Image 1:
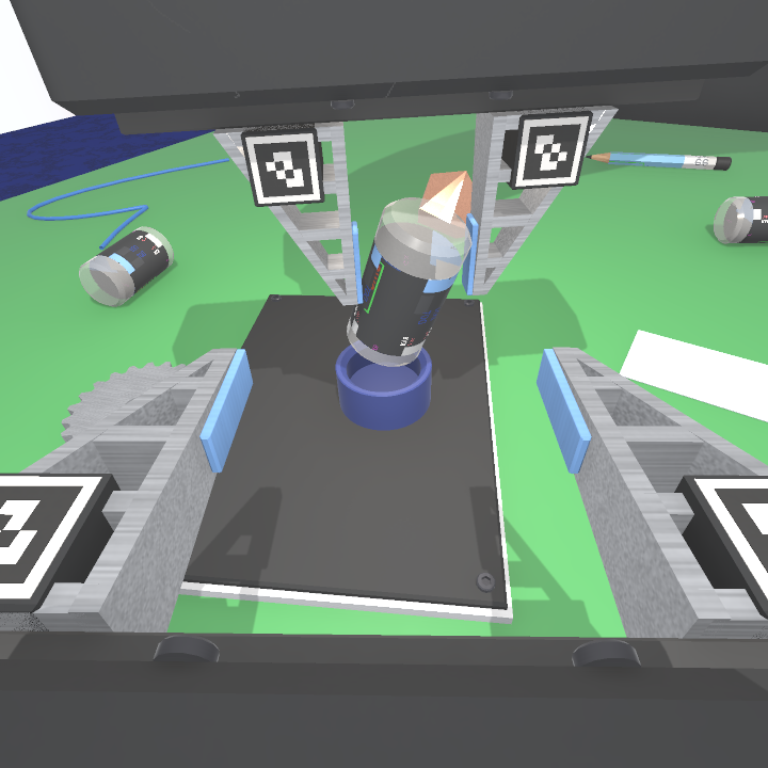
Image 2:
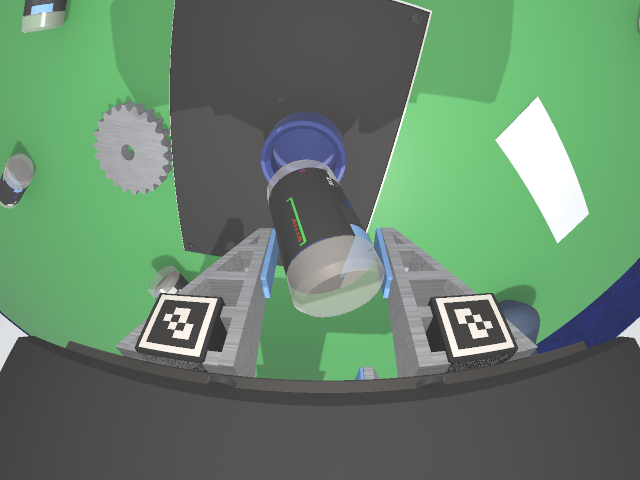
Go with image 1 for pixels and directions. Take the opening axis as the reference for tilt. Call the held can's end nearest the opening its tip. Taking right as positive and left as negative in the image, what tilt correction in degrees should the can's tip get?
17.3°
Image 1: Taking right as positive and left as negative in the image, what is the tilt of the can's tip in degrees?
-17.3°
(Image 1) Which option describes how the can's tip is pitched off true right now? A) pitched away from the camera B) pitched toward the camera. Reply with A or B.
A
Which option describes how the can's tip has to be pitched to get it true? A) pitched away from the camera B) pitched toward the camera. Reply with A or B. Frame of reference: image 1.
B
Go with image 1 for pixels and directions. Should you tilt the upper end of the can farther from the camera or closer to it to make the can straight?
farther
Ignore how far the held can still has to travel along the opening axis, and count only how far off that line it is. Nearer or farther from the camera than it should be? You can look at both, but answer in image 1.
nearer
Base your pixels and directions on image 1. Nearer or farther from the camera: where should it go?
farther
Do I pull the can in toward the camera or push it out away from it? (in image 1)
Push it out away from the camera, 4.3 mm.
